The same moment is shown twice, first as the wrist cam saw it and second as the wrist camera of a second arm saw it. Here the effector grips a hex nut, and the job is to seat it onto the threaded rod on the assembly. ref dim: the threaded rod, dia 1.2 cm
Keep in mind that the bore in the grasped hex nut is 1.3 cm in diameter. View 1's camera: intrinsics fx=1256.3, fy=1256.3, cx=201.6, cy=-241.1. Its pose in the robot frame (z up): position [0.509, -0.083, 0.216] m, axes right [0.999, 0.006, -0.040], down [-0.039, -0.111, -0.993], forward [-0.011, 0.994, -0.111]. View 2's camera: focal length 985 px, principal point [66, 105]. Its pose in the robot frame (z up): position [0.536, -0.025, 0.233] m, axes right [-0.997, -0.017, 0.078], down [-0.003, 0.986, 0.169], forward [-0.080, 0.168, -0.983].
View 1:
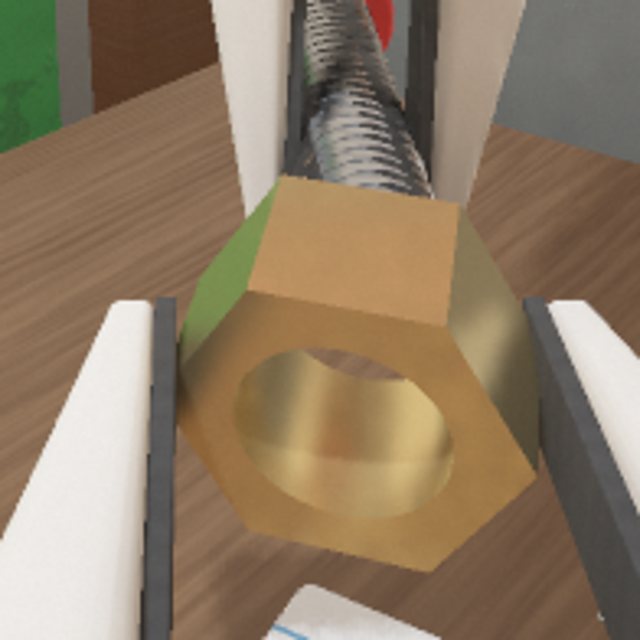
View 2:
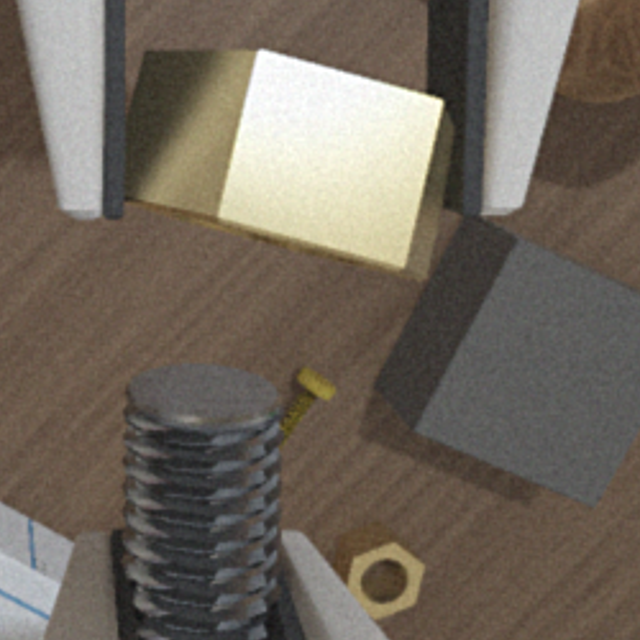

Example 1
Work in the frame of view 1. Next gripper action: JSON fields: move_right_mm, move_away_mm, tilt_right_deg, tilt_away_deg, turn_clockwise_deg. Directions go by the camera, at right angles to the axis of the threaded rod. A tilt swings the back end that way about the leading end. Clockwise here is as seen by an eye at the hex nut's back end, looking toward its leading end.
{"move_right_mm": 1.5, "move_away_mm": 7.0, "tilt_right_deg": 17, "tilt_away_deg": -6, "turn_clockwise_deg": 0}
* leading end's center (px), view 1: [365, 304]
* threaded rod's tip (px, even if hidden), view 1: [380, 276]
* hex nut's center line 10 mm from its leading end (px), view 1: [341, 432]
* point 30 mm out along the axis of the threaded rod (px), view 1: [463, 620]
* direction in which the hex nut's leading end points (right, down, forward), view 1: [0.26, -0.36, 0.90]
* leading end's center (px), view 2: [266, 240]
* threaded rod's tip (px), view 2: [202, 388]
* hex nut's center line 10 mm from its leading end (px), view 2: [301, 96]
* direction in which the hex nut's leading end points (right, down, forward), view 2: [-0.26, 0.96, -0.11]
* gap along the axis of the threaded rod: 13 mm
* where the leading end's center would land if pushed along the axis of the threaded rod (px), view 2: [263, 422]
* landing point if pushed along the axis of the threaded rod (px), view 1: [343, 199]

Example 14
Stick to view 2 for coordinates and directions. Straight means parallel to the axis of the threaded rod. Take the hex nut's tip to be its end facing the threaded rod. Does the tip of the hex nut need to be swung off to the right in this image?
Yes.

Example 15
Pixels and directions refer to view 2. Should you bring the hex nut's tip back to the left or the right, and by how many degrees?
The right, 13°
